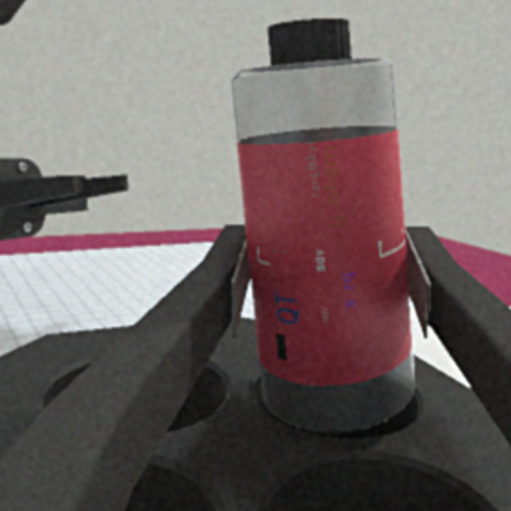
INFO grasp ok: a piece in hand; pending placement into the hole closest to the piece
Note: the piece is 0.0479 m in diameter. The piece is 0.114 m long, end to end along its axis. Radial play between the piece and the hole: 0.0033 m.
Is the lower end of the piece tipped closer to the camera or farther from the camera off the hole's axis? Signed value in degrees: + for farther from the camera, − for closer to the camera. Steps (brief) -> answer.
If it were straight, the piece would be seen about 64° from end-on
It's seen about 60° from end-on
Its upper end leans 64 - 60 = 4° closer to the camera, so its lower end points farther from the camera
Answer: 4
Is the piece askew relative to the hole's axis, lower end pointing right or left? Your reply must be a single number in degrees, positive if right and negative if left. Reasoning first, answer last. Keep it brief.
Lower end at [338, 389]
50 mm back along its center line: [325, 235]
If it were straight, that would be at [353, 233]
The difference has a component of 26.7 px left
At about 3.25 px/mm, that's 26.7 / 3.25 = 8.2 mm
Its upper end leans asin(8.2 / 50) = 9° that way, so its lower end points right
Answer: 9
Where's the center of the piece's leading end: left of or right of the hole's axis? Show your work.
Lower end at [338, 389], hole at [335, 389]
Gap along the axis ≈ 4.2 mm
Pushed straight in, it lands at [337, 402]
Its miss has a component of 3.0 px right
Scale that way ≈ 3.09 px/mm
Offset = 3.0 / 3.09 = 1.0 mm
Answer: Right
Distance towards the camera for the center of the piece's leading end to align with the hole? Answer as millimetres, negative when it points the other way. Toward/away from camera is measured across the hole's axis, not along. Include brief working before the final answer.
Lower end at [338, 389], hole at [335, 389]
Gap along the axis ≈ 4.2 mm
Pushed straight in, it lands at [337, 402]
Its miss has a component of 13.2 px closer to the camera
Scale that way ≈ 1.48 px/mm
Offset = 13.2 / 1.48 = 8.9 mm
Answer: -8.9
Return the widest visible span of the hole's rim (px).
166 px
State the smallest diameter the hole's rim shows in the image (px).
78 px
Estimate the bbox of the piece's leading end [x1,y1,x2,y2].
[269, 355, 408, 432]
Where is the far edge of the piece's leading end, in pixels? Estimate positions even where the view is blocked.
[340, 355]
